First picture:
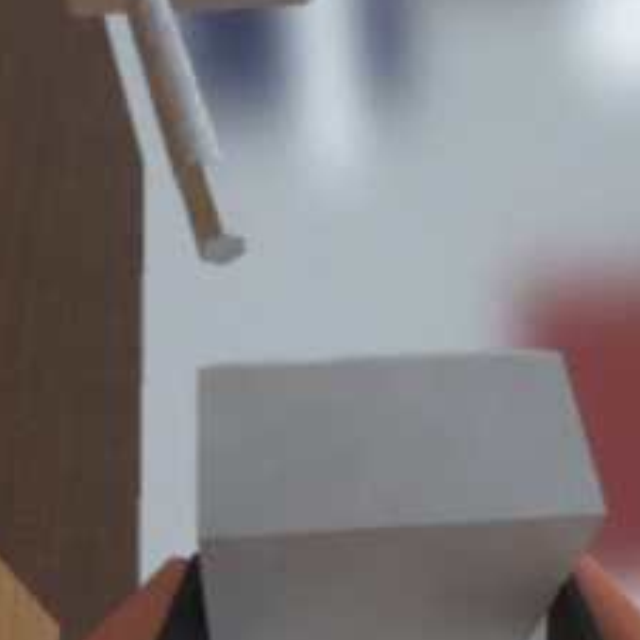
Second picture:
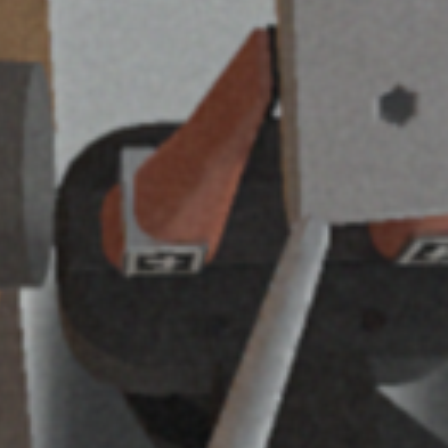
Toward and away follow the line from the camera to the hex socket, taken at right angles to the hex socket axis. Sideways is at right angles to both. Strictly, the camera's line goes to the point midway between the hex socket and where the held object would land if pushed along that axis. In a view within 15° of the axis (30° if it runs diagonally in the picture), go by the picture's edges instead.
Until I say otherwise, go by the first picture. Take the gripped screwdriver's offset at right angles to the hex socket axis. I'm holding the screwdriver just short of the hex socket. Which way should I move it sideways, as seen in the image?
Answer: Right.

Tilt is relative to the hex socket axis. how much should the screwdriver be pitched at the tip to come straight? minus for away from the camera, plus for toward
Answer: +2°

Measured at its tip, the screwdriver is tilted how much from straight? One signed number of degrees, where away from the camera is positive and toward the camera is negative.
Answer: +2°

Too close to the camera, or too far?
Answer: Too close.

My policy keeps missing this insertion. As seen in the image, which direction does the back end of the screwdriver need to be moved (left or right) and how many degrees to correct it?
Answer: Right, 12 degrees
